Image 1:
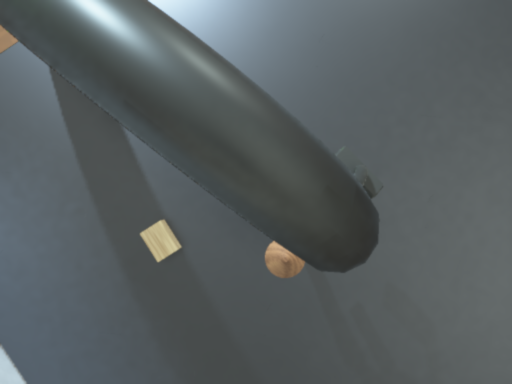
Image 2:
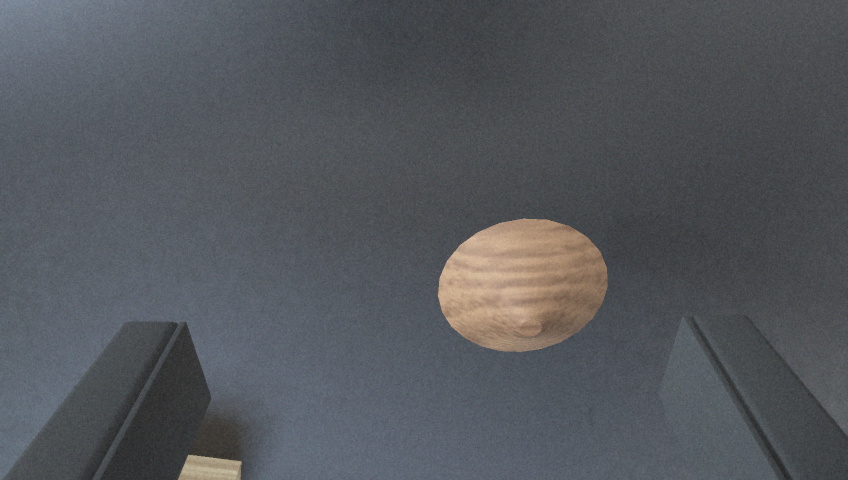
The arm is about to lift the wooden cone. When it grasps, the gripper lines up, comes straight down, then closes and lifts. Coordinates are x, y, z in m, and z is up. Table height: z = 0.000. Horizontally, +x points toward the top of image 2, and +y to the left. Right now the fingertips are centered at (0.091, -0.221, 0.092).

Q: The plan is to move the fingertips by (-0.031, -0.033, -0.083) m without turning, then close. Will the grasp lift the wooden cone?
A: No

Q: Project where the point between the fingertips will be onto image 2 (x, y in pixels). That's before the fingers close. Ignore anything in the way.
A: (533, 241)

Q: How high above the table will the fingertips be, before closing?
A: 0.010 m

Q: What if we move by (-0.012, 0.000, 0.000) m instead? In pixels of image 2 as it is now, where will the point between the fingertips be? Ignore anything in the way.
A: (432, 407)

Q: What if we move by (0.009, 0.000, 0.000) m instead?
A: (433, 314)
